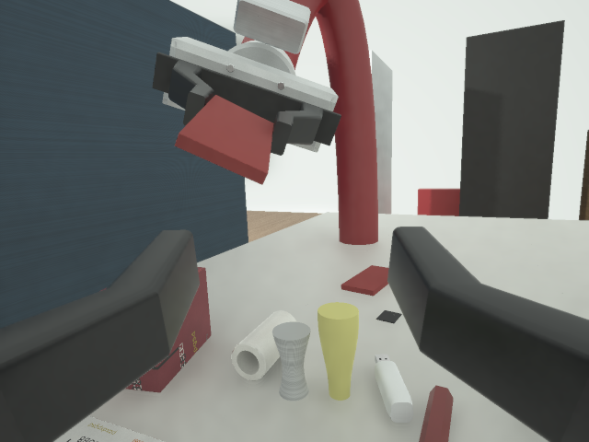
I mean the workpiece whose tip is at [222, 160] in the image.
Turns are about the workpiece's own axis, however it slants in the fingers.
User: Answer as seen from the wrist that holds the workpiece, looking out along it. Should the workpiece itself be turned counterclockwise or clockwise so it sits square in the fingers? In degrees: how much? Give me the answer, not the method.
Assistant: clockwise, 8°
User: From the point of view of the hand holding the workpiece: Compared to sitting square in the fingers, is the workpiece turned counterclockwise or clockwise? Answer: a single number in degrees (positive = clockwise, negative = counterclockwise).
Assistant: -8
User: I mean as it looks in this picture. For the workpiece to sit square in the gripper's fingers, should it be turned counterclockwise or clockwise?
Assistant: counterclockwise
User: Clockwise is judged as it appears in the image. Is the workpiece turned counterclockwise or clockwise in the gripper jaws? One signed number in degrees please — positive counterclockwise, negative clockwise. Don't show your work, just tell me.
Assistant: -8
